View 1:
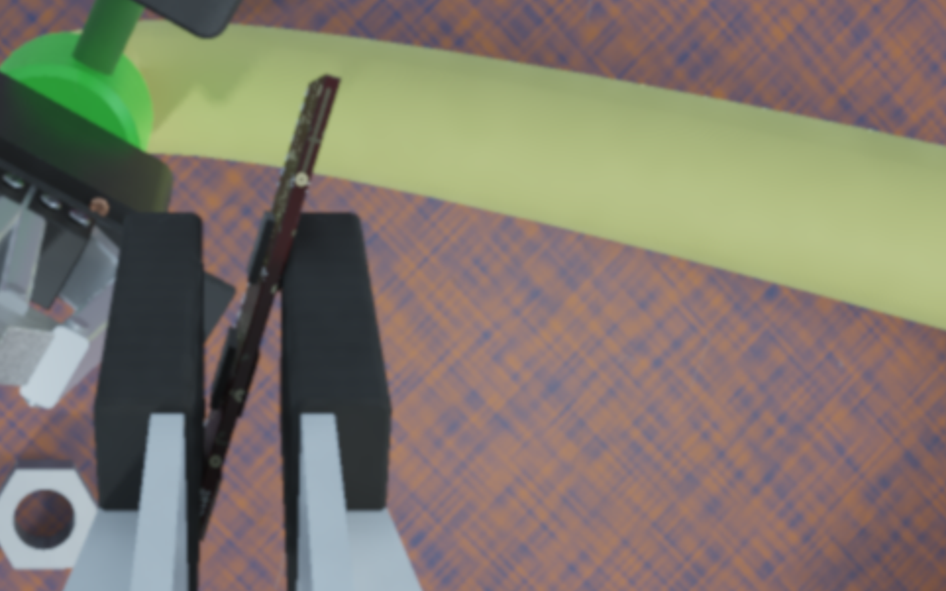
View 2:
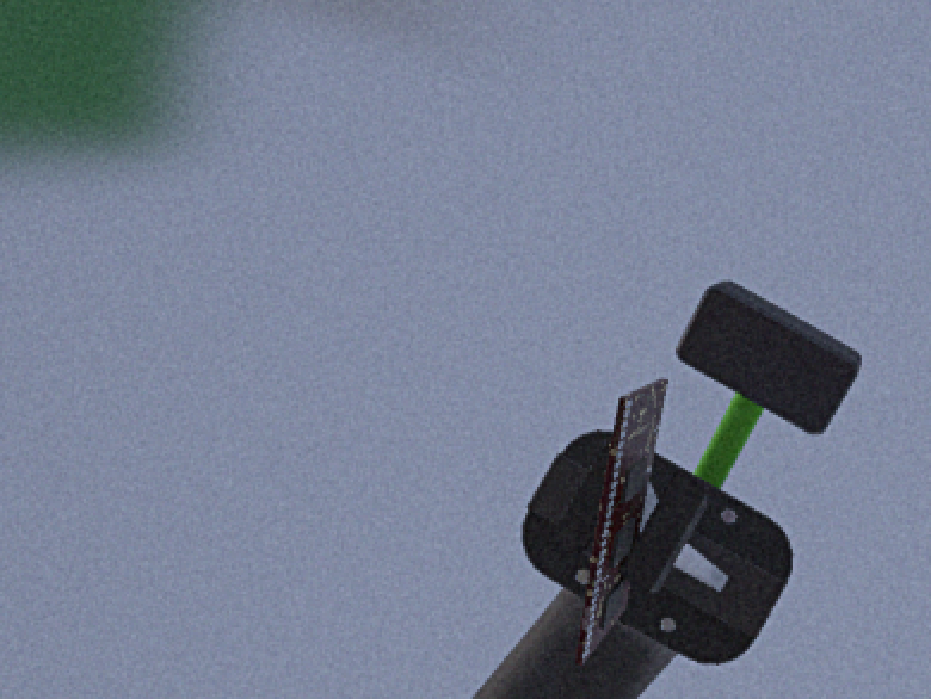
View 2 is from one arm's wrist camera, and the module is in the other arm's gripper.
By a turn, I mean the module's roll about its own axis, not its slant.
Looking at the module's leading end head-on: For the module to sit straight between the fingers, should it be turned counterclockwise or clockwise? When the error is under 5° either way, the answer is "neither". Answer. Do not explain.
clockwise
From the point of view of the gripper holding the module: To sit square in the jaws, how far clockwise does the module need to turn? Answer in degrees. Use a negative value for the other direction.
-17
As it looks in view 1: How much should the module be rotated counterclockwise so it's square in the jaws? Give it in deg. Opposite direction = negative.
17
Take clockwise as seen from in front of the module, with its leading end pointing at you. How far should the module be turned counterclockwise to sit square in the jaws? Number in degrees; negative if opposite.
-17
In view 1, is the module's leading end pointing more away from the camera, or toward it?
away
